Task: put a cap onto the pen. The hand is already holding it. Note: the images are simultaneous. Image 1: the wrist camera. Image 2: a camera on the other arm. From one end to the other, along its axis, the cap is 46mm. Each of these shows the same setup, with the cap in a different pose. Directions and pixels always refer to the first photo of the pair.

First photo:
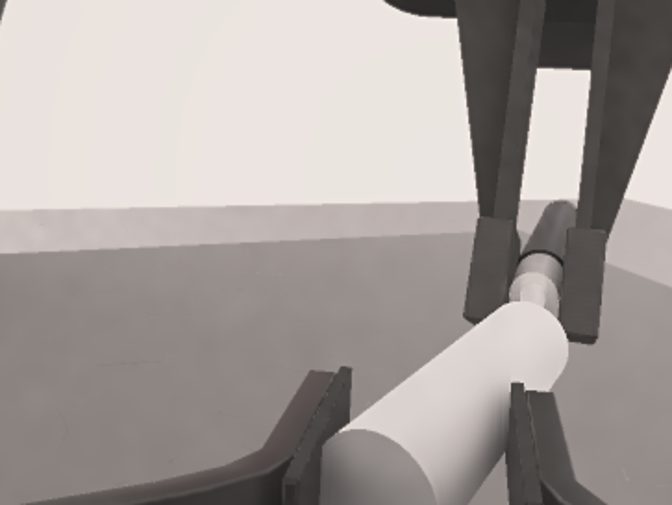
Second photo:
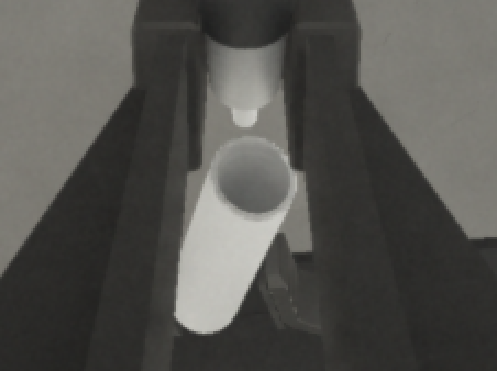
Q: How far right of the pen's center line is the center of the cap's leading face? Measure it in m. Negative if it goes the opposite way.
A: 0.001
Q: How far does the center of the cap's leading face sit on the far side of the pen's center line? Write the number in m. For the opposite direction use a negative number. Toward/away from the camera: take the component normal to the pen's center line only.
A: -0.001
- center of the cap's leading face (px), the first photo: (526, 343)
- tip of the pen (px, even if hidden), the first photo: (528, 311)
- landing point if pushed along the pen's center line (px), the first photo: (536, 310)
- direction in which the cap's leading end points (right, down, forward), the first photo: [0.43, -0.07, 0.90]

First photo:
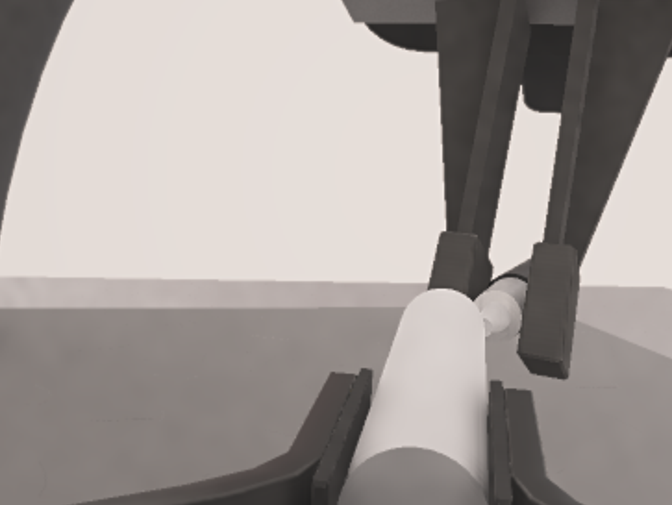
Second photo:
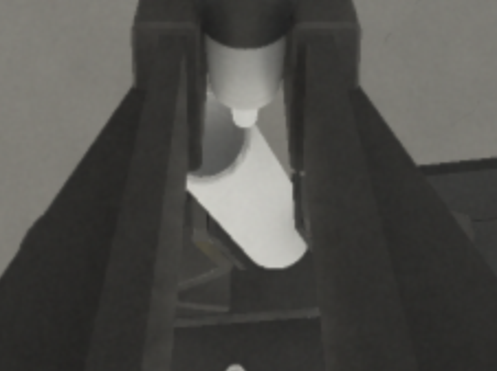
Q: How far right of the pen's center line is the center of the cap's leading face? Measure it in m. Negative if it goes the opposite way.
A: -0.005
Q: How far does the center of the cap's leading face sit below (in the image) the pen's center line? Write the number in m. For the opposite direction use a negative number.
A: 0.000
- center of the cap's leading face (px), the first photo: (442, 328)
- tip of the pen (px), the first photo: (483, 327)
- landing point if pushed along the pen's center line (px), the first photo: (451, 322)
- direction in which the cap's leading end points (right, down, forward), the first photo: [0.07, -0.12, 0.99]

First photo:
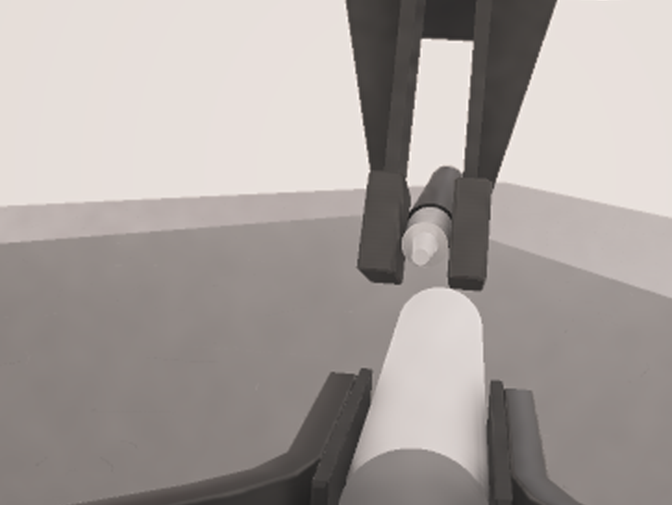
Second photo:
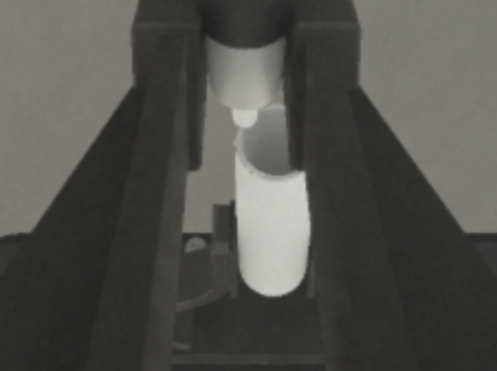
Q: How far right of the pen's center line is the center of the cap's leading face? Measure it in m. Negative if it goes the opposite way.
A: 0.006
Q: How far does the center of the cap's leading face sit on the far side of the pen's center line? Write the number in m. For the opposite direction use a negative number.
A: 0.005
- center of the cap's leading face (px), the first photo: (439, 327)
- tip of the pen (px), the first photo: (420, 257)
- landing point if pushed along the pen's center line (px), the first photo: (445, 292)
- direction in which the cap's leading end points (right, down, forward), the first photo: [0.06, -0.12, 0.99]

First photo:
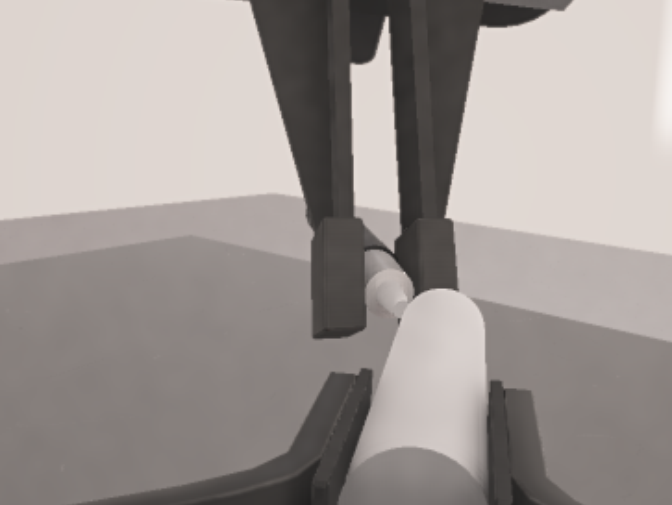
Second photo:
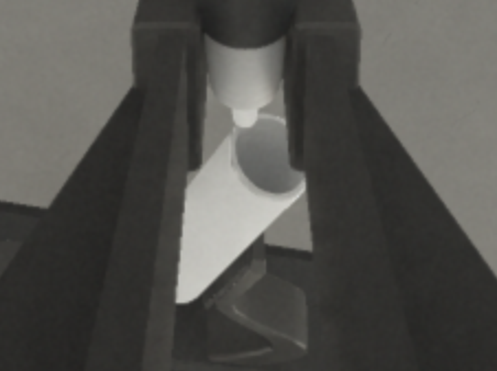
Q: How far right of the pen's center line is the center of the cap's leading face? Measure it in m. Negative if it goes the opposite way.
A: 0.004
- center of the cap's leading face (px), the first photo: (442, 328)
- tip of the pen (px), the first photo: (402, 309)
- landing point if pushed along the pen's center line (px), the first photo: (424, 308)
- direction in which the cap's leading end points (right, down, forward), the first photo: [0.07, -0.12, 0.99]
